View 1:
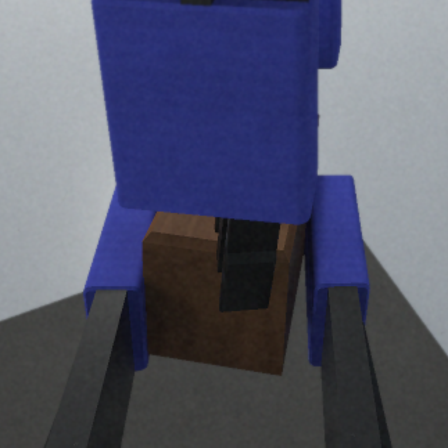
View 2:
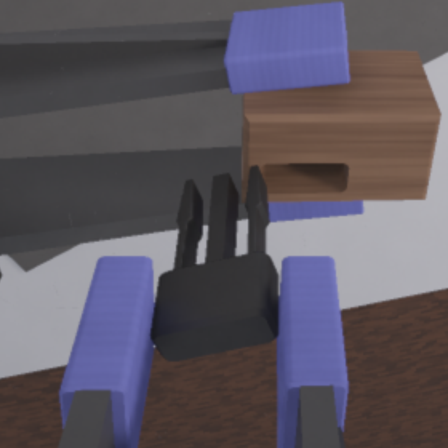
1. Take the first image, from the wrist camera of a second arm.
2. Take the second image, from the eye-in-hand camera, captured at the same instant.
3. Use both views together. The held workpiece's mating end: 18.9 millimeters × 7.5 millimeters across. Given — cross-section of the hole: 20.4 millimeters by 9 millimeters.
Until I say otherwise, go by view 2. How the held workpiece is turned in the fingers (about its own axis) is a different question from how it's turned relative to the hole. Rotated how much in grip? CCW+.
+18°
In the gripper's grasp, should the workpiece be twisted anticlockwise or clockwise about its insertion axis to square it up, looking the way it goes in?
Clockwise
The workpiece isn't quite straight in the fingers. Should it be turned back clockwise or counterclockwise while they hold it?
It should be turned back clockwise, 18 degrees.
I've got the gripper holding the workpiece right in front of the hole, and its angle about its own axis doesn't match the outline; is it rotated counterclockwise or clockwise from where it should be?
It's rotated 18° counterclockwise from where it should be.
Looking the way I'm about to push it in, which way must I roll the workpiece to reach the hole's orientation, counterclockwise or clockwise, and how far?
Clockwise, 18°.
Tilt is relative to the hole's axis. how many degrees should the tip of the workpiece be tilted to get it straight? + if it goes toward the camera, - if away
-4°
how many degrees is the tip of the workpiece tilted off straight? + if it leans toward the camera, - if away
+4°
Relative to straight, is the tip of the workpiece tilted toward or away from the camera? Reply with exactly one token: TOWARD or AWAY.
TOWARD
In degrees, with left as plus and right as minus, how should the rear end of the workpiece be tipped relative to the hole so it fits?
-2°
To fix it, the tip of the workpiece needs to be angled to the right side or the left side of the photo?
It needs to be angled to the left side.
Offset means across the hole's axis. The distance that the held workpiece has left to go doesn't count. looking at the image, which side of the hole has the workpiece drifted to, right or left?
left
